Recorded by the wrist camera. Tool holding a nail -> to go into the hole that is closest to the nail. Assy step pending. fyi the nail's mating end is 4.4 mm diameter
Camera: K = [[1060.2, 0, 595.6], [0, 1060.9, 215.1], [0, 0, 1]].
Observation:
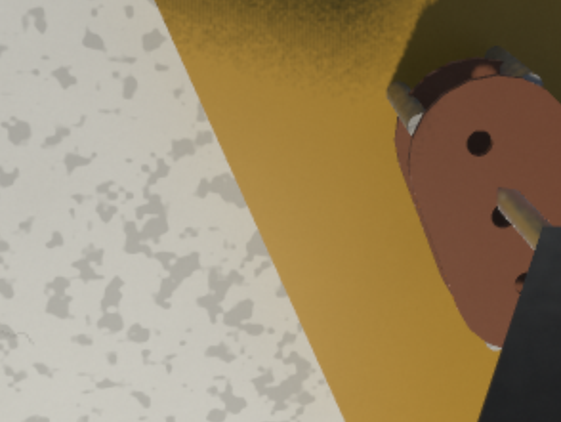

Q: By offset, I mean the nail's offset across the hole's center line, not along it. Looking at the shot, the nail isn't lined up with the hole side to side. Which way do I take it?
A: Right
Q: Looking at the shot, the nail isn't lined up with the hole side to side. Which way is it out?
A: Left
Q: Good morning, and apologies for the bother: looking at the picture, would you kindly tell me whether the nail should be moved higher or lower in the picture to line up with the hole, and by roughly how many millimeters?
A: Lower, by 0.7 mm
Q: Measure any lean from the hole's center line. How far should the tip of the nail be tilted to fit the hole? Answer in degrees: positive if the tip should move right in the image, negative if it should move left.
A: +2°
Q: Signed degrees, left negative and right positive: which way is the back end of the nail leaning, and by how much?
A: +2°
